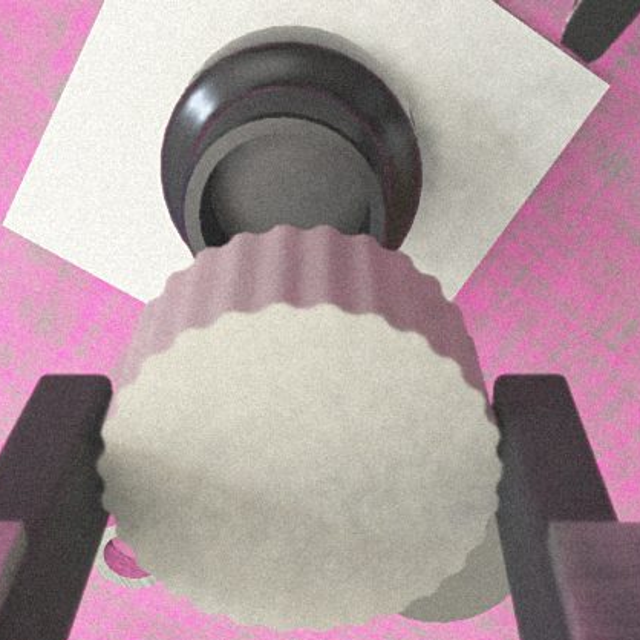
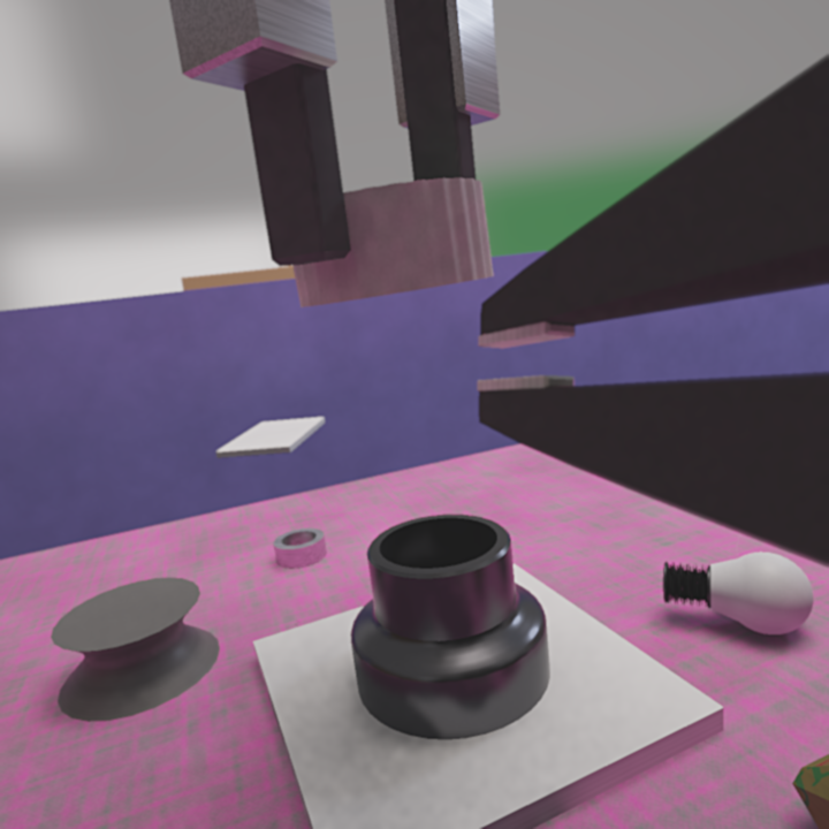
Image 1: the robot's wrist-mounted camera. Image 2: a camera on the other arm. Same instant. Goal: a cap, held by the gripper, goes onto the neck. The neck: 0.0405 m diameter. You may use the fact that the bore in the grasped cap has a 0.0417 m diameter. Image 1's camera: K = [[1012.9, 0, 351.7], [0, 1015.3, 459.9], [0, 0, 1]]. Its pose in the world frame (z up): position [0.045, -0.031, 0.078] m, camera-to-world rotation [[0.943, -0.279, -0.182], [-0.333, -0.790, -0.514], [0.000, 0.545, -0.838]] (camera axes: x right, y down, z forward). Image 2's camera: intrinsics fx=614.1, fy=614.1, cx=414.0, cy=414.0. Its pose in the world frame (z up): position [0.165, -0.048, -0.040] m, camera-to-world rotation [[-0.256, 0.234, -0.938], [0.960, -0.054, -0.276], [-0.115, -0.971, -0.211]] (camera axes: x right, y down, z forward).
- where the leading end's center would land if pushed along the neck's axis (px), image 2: (428, 550)

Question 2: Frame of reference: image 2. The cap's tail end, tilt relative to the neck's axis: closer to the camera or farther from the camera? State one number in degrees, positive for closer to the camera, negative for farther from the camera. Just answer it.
+0.3
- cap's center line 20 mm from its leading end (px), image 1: (302, 478)

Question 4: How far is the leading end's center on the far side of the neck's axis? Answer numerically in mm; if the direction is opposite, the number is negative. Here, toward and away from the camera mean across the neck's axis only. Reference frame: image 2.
-5.7

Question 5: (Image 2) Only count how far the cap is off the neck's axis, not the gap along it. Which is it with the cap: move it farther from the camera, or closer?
Move it farther from the camera, 5.7 mm.
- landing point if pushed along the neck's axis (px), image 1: (318, 216)

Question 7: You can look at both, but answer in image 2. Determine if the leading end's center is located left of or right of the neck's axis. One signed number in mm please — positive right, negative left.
-3.0

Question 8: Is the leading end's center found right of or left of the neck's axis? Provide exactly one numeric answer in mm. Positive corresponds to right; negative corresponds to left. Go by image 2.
-3.0
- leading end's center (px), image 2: (397, 291)
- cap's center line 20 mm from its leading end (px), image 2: (383, 207)

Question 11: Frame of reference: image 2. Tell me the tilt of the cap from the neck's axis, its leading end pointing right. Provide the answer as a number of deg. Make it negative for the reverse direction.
+2.4

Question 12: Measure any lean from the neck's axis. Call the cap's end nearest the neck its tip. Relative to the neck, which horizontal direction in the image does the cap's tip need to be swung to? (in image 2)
Left
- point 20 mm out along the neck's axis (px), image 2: (430, 472)
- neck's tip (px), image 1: (285, 220)
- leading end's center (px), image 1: (303, 392)
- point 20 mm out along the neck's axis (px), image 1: (278, 259)
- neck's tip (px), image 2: (438, 540)
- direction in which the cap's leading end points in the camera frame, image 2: [0.16, 0.96, 0.22]

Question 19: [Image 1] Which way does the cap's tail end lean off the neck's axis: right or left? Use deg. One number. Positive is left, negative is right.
-1.9

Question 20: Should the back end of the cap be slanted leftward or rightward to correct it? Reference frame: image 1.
It should be slanted leftward.
